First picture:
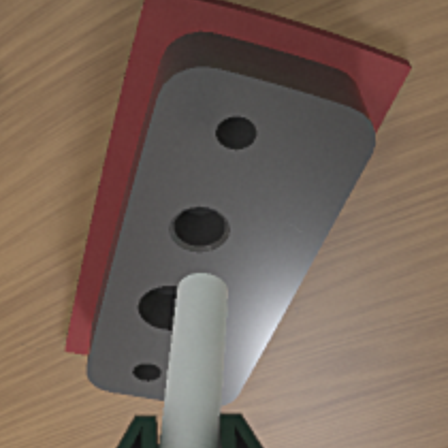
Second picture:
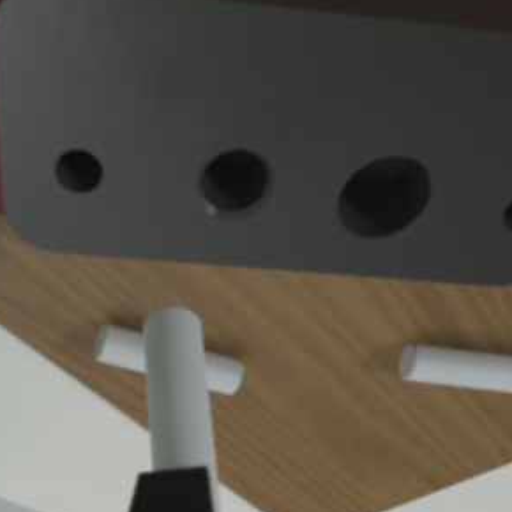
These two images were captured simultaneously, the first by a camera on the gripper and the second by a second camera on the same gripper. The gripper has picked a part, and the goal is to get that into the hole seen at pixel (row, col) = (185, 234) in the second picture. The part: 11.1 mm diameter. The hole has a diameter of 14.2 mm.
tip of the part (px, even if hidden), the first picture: (203, 289)
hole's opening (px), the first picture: (199, 230)
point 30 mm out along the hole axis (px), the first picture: (199, 307)
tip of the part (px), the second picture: (171, 326)
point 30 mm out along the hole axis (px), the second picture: (245, 286)
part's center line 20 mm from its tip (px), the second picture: (179, 413)
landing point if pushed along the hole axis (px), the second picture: (165, 194)
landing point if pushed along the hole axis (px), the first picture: (202, 187)
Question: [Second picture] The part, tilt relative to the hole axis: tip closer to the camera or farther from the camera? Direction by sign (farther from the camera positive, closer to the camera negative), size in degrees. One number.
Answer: -4
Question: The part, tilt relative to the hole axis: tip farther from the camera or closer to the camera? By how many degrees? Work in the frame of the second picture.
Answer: 4 degrees closer
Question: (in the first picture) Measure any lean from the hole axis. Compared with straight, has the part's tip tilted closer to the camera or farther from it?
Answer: Closer to the camera.
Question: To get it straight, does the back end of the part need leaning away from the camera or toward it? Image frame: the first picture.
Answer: Toward the camera
